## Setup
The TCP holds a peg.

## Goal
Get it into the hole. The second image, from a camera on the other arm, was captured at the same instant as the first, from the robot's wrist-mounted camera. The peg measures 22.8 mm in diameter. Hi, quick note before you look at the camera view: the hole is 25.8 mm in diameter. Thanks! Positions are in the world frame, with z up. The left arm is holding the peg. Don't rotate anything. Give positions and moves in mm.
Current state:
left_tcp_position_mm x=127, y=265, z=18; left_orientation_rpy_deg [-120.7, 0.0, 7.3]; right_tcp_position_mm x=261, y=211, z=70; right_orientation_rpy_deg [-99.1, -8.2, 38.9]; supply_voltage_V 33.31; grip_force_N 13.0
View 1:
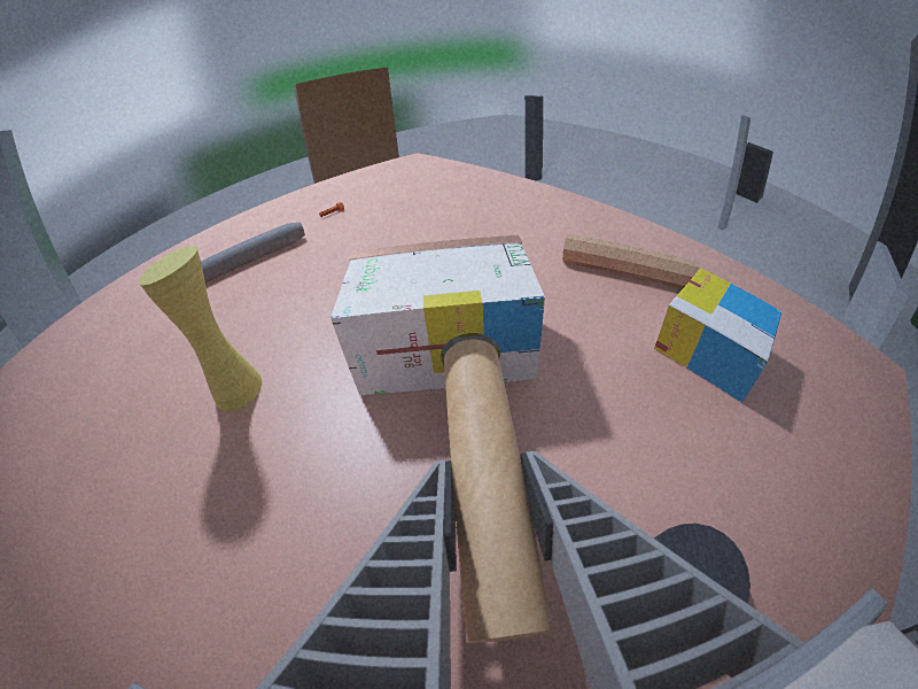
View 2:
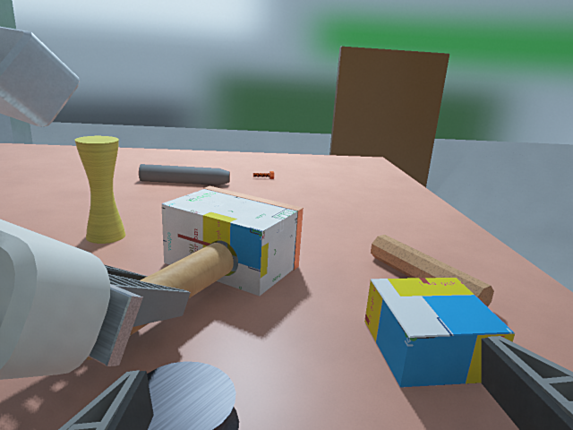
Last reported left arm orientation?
[-120.7, 0.0, 7.3]
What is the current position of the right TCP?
x=261, y=211, z=70
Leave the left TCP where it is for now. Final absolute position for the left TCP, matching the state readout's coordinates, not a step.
x=127, y=265, z=18
